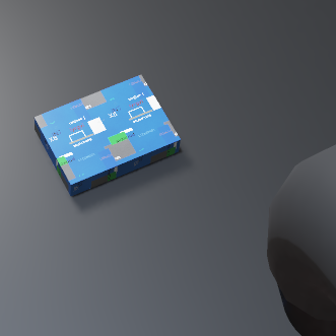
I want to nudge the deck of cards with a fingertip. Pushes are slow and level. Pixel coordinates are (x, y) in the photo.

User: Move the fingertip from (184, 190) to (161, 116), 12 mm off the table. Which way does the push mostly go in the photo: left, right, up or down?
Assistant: up

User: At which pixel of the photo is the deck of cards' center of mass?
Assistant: (106, 134)

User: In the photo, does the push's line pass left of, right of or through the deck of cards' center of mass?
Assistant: Right of it

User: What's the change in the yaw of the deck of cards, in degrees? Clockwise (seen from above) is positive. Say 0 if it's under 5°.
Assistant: -28
